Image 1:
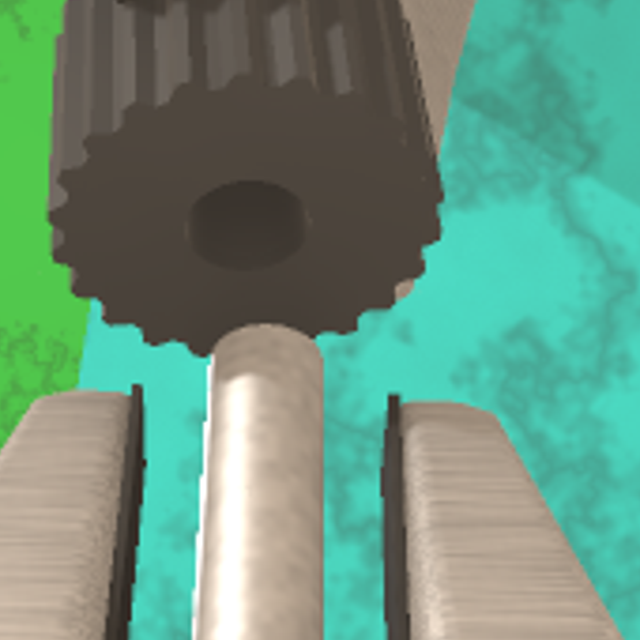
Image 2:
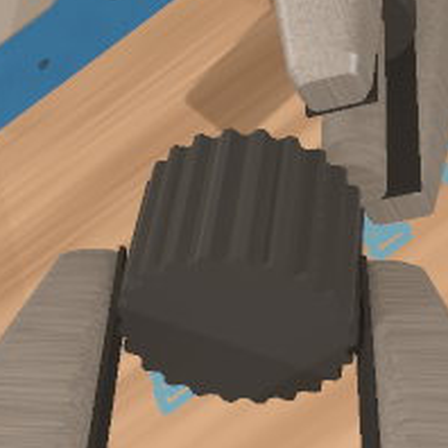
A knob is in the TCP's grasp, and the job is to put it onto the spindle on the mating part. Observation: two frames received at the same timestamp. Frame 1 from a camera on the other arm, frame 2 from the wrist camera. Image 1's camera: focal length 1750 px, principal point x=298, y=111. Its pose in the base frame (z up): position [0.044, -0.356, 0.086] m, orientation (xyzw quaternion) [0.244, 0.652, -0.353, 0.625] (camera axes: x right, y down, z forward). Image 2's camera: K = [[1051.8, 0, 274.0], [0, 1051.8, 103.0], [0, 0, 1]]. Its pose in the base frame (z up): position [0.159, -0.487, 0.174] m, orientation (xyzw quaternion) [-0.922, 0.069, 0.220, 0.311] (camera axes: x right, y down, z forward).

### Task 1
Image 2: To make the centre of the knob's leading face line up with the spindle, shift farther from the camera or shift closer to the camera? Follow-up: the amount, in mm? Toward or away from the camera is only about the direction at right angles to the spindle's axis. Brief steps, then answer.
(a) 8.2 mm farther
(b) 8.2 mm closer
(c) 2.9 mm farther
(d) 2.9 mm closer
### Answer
Image 2: leading end at x=254, y=207, spindle at x=352, y=187
Image 1: leading end at x=247, y=226, spindle at x=266, y=363
Let g be the gap along the axis, d the offset away from image 2's camera, and s the offset to the right in image 2
s ≈ -10.1 mm
In image 2 it looks 2.3 mm out along the axis: 0.78 g + 0.62 d + 0.04 s = 2.3
In image 1 it looks -1.4 mm across the axis (right is positive): 0.92 d + 0.4 s = -1.4
Solving: g = 1.2 mm, d = 2.9 mm
Answer: d
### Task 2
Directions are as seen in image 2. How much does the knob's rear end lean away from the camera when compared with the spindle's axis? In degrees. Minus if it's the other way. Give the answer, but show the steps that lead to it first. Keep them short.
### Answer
If it were straight, the knob would be seen about 53° from end-on
It's seen about 49° from end-on
Its rear end leans 53 - 49 = 4° closer to the camera, so its leading end points farther from the camera
Answer: -4
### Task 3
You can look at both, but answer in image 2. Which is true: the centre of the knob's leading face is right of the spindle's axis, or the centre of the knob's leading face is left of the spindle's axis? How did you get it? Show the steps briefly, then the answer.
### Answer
Leading end at x=254, y=207, spindle at x=352, y=187
Gap along the axis ≈ 1.2 mm
Pushed straight on, it lands at x=255, y=198
Its miss has a component of 97.0 px left
Scale that way ≈ 9.58 px/mm
Offset = 97.0 / 9.58 = 10.1 mm
Answer: Left
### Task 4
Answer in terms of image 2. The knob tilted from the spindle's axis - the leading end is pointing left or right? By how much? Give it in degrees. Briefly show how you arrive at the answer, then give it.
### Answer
Leading end at x=254, y=207
10 mm back along its center line: x=242, y=283
If it were straight, that would be at x=246, y=288
The difference has a component of 4.4 px left
At about 10.18 px/mm, that's 4.4 / 10.18 = 0.4 mm
Its rear end leans asin(0.4 / 10) = 2° that way, so its leading end points right
Answer: 2 degrees right
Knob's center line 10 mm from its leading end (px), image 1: x=238, y=114
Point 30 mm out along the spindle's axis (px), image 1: x=277, y=59
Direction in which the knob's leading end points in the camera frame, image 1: [0.08, 0.65, -0.75]
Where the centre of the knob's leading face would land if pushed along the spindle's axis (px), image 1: x=246, y=240
